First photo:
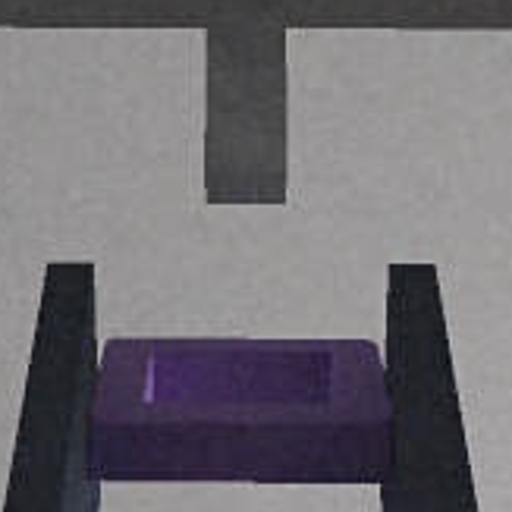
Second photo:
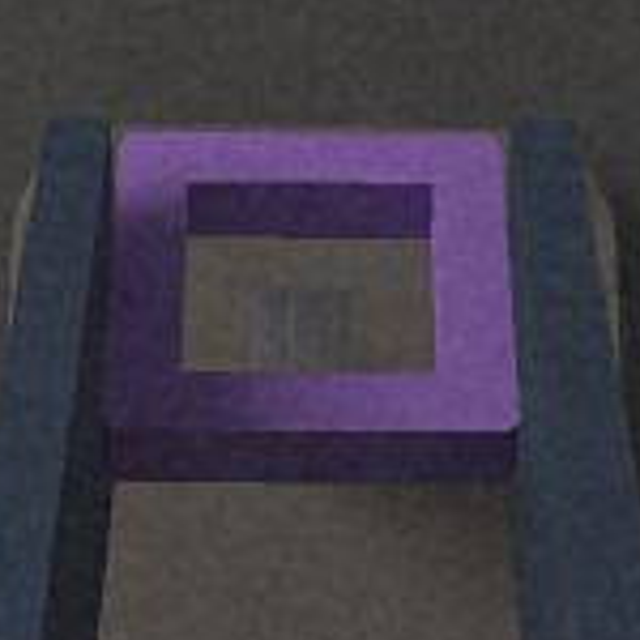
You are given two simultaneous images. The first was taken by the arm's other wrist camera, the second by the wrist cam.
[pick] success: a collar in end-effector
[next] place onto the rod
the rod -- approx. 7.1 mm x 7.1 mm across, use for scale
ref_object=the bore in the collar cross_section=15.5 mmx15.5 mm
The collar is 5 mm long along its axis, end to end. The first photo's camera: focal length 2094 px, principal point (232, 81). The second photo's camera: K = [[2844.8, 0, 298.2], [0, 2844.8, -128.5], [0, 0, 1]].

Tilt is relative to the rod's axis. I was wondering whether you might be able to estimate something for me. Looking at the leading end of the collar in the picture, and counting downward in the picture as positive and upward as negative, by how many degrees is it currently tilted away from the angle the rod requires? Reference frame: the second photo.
+34°

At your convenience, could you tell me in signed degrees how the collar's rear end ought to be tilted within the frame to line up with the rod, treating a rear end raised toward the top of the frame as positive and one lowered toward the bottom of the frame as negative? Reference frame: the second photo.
-34°

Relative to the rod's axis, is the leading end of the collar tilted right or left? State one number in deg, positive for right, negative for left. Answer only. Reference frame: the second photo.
-1

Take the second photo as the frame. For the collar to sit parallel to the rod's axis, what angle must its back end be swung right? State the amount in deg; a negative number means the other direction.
-1

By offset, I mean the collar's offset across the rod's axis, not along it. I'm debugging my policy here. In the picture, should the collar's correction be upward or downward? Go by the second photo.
Upward

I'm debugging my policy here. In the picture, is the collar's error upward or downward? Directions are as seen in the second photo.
Downward

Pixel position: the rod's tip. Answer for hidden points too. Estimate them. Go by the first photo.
(245, 188)

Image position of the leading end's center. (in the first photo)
(241, 375)

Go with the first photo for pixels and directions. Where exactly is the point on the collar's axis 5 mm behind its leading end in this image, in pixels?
(240, 434)

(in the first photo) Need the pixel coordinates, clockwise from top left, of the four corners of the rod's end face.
(204, 171), (287, 172), (285, 204), (205, 203)

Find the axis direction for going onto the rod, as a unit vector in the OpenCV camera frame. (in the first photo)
[0.00, -0.90, 0.44]

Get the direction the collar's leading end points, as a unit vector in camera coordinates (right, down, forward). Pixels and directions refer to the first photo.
[0.01, -0.99, -0.14]

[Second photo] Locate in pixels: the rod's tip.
(304, 340)

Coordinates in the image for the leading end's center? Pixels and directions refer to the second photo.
(309, 330)

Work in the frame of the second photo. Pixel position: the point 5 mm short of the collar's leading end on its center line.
(310, 274)

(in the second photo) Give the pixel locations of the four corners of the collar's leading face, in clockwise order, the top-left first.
(123, 188), (495, 190), (516, 487), (102, 485)

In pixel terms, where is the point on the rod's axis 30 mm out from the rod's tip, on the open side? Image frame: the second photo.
(303, 275)

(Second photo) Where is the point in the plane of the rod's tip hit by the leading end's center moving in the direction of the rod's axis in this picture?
(309, 363)

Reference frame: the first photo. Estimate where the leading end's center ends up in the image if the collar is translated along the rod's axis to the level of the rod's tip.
(241, 181)
